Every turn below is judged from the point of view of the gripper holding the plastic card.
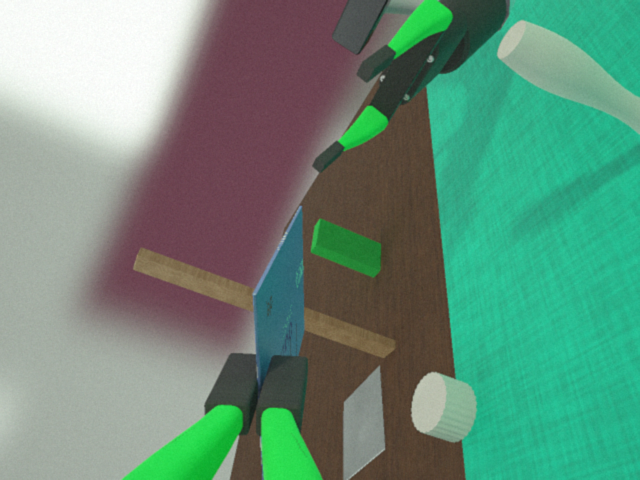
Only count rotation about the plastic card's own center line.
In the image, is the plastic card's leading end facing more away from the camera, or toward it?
Away
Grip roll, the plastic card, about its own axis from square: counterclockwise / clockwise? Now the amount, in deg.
2 degrees counterclockwise
